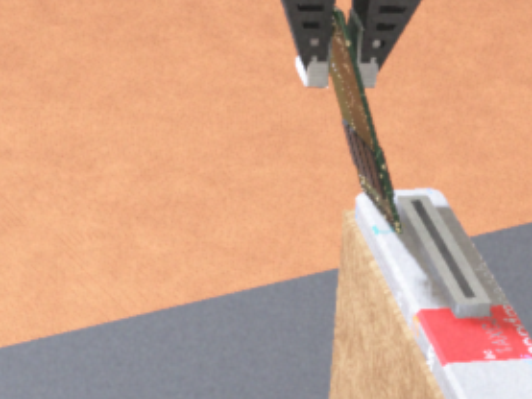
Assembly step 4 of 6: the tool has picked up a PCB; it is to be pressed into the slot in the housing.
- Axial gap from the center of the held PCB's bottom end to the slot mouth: 7.5 mm

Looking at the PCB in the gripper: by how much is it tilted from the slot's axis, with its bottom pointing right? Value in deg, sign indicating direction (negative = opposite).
19
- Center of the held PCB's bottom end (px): (381, 210)
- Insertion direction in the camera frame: [-0.03, 0.90, 0.45]
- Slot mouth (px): (441, 246)
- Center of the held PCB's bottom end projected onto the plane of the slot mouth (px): (379, 233)

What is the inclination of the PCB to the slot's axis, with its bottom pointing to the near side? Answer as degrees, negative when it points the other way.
10

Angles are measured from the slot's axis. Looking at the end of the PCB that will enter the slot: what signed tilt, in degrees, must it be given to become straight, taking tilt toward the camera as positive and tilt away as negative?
-10°
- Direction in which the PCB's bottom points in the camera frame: [0.27, 0.93, 0.23]
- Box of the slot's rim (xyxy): [409, 199, 476, 298]

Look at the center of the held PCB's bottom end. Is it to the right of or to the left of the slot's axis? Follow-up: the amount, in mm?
18.4 mm left
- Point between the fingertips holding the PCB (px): (335, 77)
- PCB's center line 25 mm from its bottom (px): (359, 129)
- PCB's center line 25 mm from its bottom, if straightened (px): (387, 132)

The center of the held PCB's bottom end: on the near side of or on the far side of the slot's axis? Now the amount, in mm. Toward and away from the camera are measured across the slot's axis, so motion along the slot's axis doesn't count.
4.8 mm to the far side

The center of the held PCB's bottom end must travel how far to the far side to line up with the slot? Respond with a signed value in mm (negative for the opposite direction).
-4.8
